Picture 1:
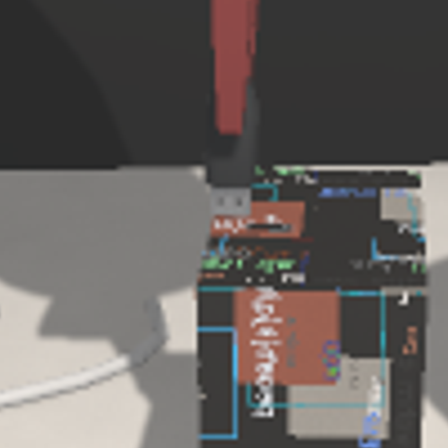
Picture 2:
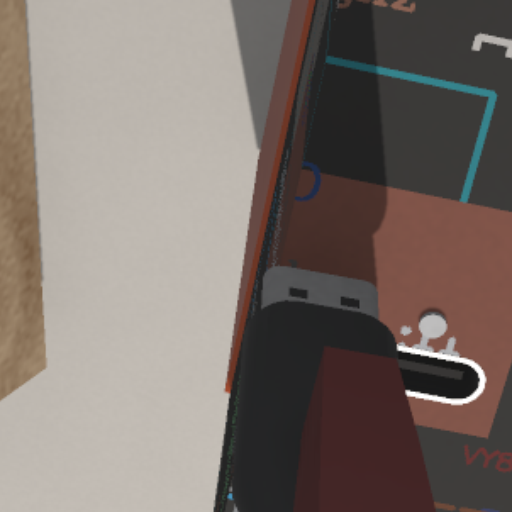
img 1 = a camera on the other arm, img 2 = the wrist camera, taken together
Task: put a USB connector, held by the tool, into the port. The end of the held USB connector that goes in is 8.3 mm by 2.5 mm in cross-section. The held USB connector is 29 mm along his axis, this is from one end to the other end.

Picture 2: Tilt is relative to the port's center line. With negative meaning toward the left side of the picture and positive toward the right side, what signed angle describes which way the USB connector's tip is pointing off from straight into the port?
-2°
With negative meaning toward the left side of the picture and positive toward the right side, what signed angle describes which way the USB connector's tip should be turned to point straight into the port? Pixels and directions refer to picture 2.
+2°
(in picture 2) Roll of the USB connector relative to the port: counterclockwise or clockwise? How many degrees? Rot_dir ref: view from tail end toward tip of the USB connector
0°
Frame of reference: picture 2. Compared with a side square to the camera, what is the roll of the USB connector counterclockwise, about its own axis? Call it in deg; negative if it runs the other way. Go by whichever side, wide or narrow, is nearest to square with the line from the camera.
-11
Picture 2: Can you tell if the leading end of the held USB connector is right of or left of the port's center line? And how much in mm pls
left, 7.3 mm
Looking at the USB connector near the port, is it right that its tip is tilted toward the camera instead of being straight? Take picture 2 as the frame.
Yes
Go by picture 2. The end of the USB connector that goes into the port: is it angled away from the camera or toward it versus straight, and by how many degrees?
Toward the camera, 2°
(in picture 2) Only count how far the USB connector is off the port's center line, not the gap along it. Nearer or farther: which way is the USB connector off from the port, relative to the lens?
Nearer
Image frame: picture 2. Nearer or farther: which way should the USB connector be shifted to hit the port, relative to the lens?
Farther
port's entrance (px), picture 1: [269, 227]
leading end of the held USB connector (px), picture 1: [229, 214]
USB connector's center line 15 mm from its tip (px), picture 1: [231, 145]
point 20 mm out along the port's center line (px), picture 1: [269, 132]
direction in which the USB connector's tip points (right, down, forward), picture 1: [-0.05, 0.87, 0.49]
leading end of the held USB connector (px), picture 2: [320, 285]
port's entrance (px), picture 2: [418, 373]
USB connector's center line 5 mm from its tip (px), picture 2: [320, 326]
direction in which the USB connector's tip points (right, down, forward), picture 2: [-0.02, -0.60, 0.80]
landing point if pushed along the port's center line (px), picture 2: [320, 283]
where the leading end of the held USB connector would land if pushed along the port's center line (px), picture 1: [229, 215]
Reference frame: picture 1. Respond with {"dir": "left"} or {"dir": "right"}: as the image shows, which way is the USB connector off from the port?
{"dir": "left"}
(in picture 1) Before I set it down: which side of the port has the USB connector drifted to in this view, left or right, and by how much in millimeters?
Left, 8.1 millimeters
